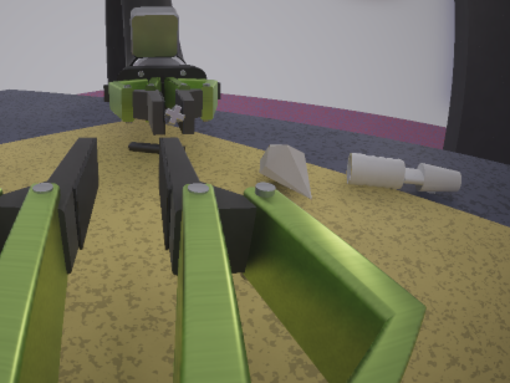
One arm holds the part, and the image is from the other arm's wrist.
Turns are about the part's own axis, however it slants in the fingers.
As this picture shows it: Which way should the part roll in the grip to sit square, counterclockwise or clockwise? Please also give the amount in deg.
counterclockwise, 24°
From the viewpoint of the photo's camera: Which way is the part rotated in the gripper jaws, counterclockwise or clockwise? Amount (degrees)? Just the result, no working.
clockwise, 24°
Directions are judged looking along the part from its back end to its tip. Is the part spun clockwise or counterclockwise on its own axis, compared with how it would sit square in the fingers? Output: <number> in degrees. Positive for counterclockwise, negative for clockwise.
24
